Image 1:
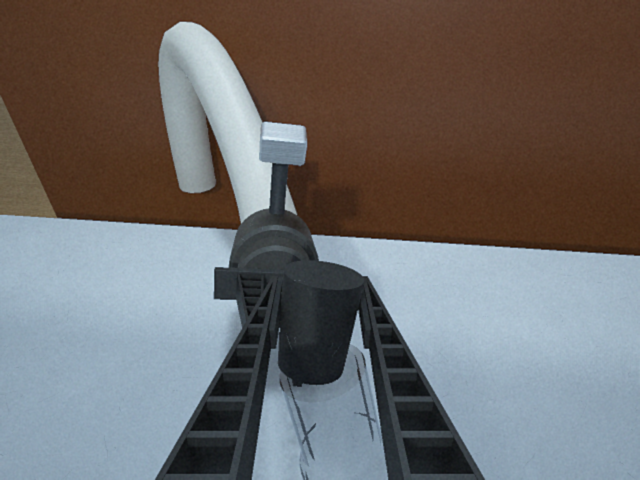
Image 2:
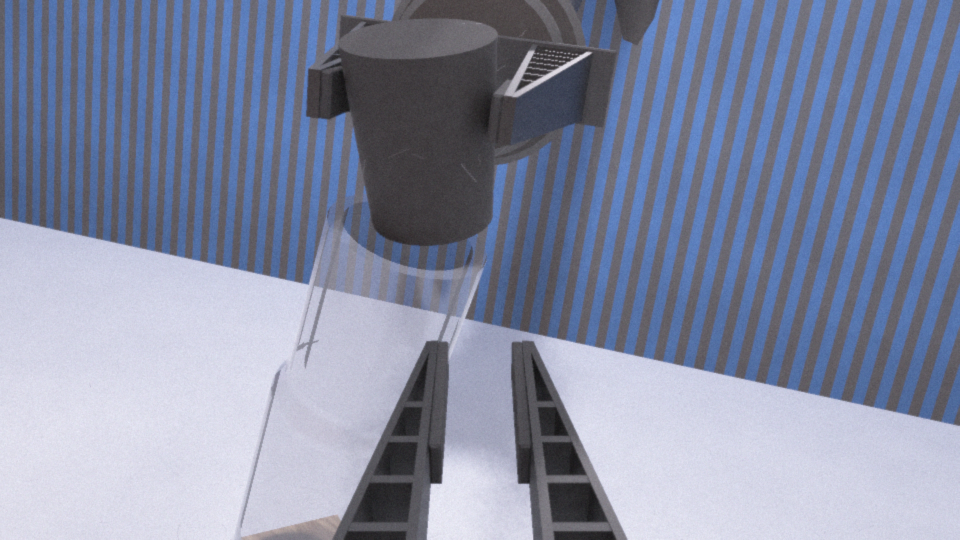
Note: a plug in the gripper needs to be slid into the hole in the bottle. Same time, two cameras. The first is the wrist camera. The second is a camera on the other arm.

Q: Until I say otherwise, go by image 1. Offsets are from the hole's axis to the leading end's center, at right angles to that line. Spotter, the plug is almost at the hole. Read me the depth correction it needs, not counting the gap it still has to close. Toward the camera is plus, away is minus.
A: -2 mm
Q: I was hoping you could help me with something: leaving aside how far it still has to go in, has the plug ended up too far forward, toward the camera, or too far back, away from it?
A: forward
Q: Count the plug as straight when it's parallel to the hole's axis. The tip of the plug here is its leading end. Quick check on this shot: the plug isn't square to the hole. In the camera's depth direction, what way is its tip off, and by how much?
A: Toward the camera, 2°
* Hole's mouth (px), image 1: (322, 368)
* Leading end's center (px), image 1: (310, 364)
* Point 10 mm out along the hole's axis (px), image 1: (317, 349)
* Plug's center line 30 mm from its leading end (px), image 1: (320, 297)
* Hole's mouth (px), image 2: (408, 233)
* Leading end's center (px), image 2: (432, 216)
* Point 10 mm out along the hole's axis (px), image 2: (421, 194)
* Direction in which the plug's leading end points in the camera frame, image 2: [0.04, 0.85, 0.52]
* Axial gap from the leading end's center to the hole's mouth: 5 mm
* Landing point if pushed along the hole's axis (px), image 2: (426, 235)
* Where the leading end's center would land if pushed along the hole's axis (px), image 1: (313, 373)
